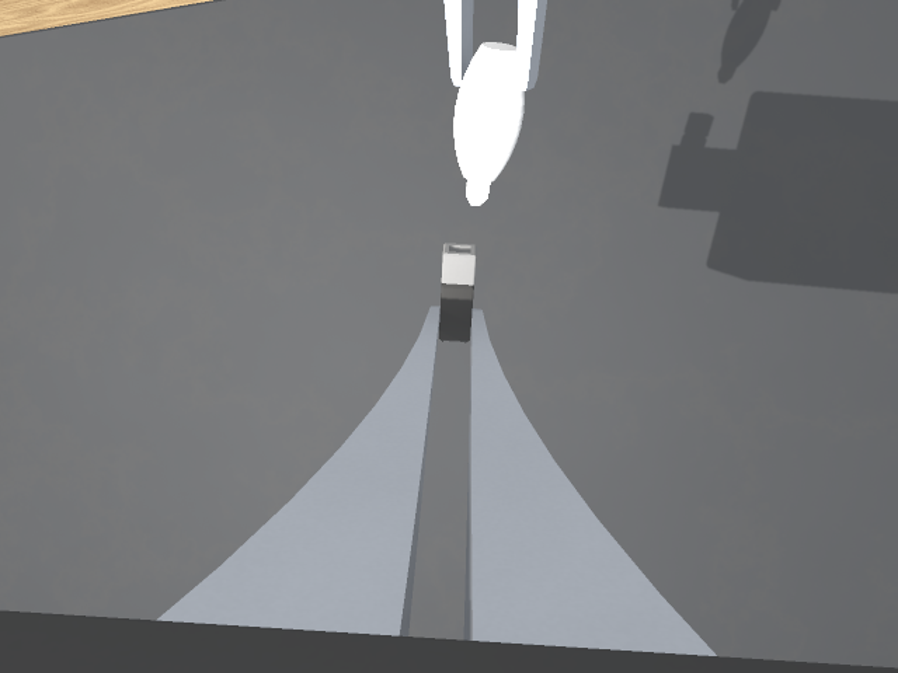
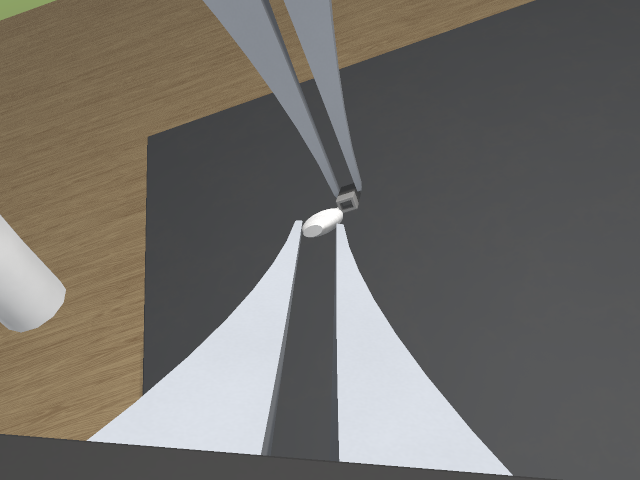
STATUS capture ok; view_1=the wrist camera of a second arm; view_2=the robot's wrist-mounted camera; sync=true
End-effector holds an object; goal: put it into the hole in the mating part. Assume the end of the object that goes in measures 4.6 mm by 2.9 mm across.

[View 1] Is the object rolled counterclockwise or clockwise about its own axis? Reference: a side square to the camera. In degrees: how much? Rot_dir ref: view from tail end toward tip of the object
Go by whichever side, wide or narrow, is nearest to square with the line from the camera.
Unclear from this view: probably between 16.0 deg clockwise and 14.0 deg counterclockwise. I'd look again from closer, or from another side.
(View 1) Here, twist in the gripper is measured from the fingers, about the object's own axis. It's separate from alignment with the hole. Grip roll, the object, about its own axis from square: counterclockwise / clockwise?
Counterclockwise
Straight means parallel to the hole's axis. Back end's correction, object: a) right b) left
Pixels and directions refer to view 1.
b
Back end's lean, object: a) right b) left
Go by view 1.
a
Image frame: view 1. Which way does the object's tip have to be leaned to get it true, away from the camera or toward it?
Toward
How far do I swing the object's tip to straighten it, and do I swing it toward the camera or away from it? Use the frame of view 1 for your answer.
7.7°, toward the camera
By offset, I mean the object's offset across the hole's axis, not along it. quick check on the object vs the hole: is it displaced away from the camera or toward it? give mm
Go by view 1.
toward the camera, 1.9 mm
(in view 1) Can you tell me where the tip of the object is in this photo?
[475, 204]
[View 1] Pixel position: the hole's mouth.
[459, 248]
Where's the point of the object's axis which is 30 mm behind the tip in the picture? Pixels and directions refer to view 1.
[496, 67]
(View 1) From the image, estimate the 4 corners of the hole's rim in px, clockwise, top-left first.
[449, 245], [470, 246], [470, 252], [448, 251]
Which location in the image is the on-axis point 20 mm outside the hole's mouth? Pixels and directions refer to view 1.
[465, 163]
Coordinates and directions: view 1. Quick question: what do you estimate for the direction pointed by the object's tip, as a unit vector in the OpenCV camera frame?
[-0.11, 0.74, 0.67]
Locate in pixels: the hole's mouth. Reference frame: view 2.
[346, 205]
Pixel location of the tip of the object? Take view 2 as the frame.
[335, 211]
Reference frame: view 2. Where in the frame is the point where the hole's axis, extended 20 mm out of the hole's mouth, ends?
[341, 220]
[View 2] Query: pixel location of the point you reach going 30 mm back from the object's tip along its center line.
[315, 228]
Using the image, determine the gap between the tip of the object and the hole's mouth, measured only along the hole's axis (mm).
11.9 mm
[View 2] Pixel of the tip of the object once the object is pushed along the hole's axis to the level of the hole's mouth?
[338, 202]
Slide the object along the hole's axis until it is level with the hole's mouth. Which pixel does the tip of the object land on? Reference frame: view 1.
[471, 253]
